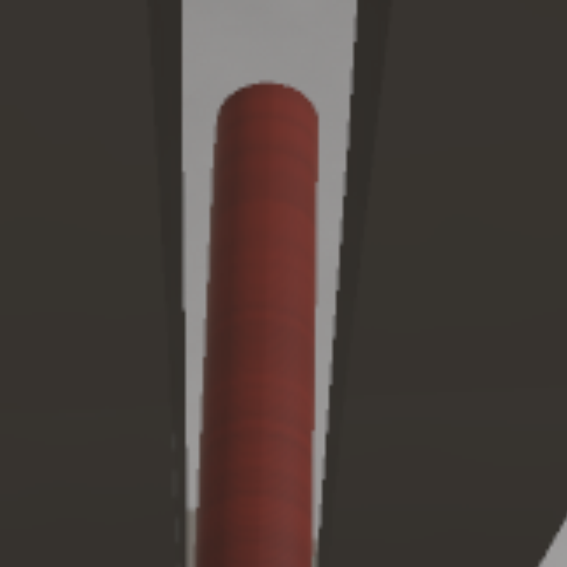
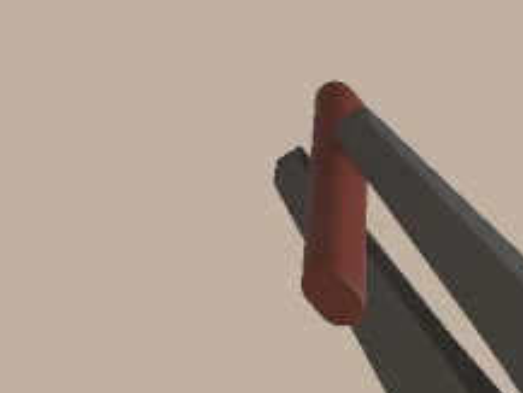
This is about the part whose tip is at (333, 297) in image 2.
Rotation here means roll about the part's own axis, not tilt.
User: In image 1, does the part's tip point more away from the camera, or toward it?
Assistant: away
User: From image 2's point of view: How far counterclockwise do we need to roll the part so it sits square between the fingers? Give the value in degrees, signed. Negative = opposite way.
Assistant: -4.0
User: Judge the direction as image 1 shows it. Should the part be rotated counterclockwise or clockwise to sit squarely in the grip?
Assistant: counterclockwise
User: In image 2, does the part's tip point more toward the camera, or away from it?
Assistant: toward
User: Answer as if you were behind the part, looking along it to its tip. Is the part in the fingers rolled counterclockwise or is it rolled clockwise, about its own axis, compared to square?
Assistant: clockwise
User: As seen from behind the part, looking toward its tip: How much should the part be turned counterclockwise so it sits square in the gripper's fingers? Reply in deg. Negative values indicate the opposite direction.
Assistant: 4.0
